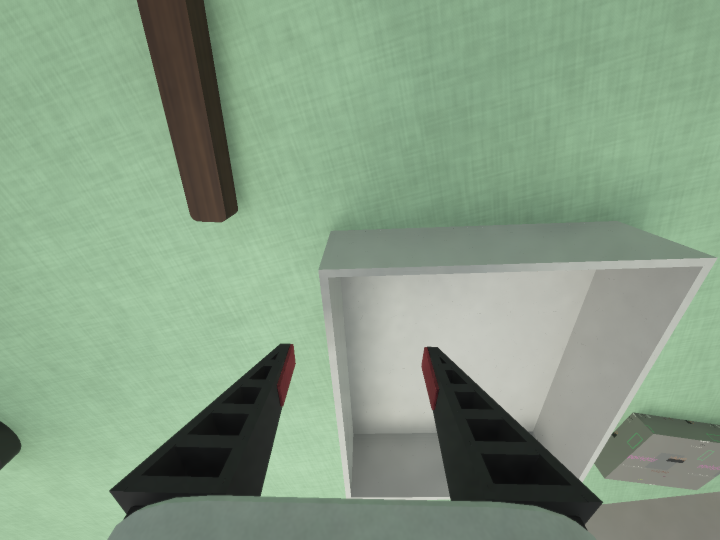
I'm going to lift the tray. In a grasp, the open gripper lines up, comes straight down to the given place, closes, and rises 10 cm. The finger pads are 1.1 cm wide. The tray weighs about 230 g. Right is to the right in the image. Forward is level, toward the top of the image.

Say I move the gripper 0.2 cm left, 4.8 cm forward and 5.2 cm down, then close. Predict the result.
The fingers miss it, and close on air.

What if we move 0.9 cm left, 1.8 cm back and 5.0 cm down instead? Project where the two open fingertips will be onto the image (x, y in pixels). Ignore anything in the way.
(301, 317) and (390, 319)

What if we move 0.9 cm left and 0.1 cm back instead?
(275, 354) and (402, 357)

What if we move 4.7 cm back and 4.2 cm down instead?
(316, 360) and (402, 362)
